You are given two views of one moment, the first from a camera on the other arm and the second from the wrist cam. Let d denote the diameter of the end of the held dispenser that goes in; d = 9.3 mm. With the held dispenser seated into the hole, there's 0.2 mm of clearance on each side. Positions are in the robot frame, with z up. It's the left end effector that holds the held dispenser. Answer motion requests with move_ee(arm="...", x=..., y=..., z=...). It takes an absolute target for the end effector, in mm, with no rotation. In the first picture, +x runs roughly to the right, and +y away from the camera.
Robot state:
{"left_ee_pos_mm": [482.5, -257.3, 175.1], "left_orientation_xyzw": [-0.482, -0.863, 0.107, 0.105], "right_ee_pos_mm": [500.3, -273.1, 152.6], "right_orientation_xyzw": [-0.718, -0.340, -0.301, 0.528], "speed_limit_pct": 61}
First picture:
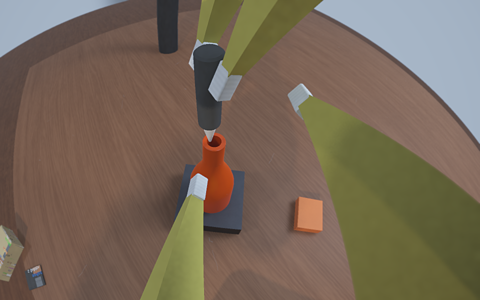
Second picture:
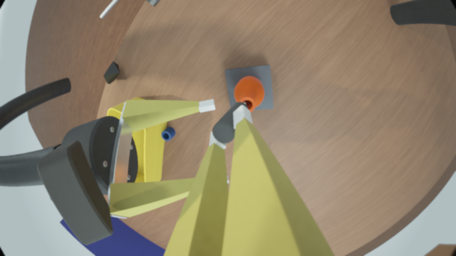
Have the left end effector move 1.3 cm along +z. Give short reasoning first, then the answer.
Now at [482.5, -257.3, 175.1]
Move by [0.0, 0.0, 13.0]
x: 482.5 + 0.0 = 482.5
y: -257.3 + 0.0 = -257.3
z: 175.1 + 13.0 = 188.1
So: move_ee(arm="left", x=482.5, y=-257.3, z=188.1)

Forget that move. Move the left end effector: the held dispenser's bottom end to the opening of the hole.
move_ee(arm="left", x=485.2, y=-255.5, z=172.2)

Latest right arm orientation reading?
[-0.718, -0.340, -0.301, 0.528]
